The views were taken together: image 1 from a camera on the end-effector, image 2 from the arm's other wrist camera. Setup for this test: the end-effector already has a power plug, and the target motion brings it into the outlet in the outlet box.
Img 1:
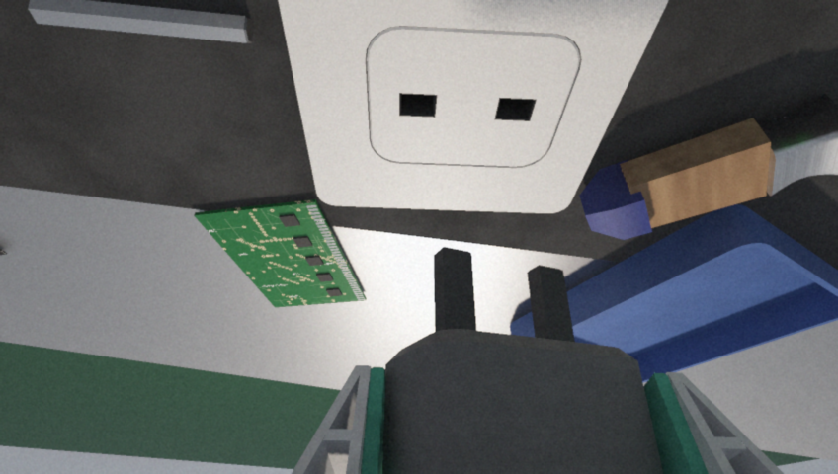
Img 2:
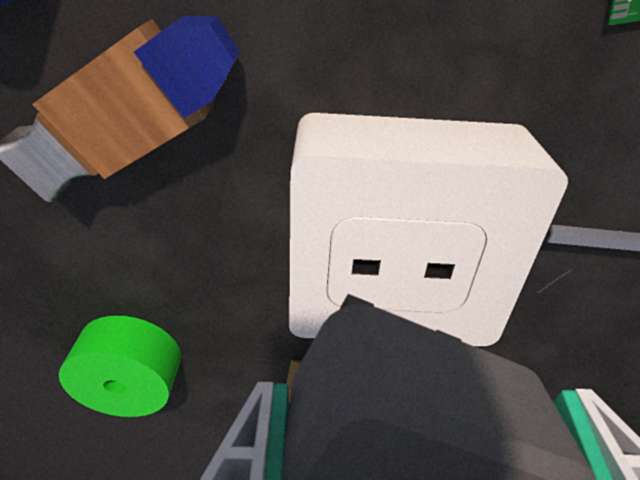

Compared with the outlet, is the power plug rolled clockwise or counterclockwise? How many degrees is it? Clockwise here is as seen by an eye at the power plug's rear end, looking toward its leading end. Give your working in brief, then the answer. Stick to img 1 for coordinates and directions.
Across its leading end, its midline runs from [437, 248] to [556, 271]
Matched to the outlet, that would run from [430, 259] to [569, 261]
So it's rolled about 21° clockwise
So: 21° clockwise
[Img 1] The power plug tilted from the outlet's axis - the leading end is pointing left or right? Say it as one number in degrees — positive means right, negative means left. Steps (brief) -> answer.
Leading end at [500, 260]
30 mm back along its center line: [516, 422]
If it were straight, that would be at [521, 416]
The difference has a component of 5.0 px left
At about 6.16 px/mm, that's 5.0 / 6.16 = 0.8 mm
Its rear end leans asin(0.8 / 30) = 2° that way, so its leading end points right
So: 2
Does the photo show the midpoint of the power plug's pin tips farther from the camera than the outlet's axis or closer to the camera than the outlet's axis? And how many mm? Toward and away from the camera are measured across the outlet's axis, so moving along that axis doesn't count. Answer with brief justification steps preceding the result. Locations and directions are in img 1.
Img 1: leading end at [500, 260], outlet at [466, 107]
Img 2: leading end at [401, 322], outlet at [402, 269]
Let g be the gap along the axis, d the offset away from img 1's camera, and s the offset to the right in img 1
s ≈ 3.3 mm
In img 1 it looks 30.4 mm out along the axis: 0.59 g + 0.8 d - 0.02 s = 30.4
In img 2 it looks 11.5 mm out along the axis: 0.66 g - 0.75 d - 0.04 s = 11.5
Solving: g = 33.1 mm, d = 13.6 mm
So: 13.6 mm farther
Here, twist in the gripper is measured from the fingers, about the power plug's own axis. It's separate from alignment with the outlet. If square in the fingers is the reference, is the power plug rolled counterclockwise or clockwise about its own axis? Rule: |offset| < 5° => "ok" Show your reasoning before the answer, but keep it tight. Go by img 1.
Across its leading end, its midline runs from [437, 248] to [556, 271]
Square in the fingers, that would run from [430, 260] to [570, 261]
So it's rolled about 23° clockwise
So: clockwise
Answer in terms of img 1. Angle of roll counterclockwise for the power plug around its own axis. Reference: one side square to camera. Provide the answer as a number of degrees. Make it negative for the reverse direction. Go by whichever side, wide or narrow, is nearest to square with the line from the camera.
-36
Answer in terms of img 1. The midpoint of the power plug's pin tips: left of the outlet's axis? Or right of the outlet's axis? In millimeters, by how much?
3.3 mm right
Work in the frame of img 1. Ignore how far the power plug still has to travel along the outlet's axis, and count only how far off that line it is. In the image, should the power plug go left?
Yes
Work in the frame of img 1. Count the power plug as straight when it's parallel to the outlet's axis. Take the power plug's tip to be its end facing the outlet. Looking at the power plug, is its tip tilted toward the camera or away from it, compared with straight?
toward
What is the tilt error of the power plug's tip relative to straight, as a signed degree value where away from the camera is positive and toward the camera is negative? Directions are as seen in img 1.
-11°
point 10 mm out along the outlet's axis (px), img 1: [469, 136]
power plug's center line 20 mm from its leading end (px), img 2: [415, 387]
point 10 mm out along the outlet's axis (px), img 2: [407, 292]
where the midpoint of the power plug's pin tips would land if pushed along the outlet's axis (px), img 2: [386, 234]
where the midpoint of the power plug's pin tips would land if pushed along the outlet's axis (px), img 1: [486, 150]
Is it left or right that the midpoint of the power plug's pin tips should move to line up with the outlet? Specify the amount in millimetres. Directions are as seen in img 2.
2.8 mm right
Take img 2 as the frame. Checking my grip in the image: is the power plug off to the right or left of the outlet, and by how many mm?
Left, 2.8 mm
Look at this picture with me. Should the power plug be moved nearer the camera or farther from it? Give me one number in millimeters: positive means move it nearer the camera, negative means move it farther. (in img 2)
-13.6 mm
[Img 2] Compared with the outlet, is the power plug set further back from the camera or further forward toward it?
Further forward
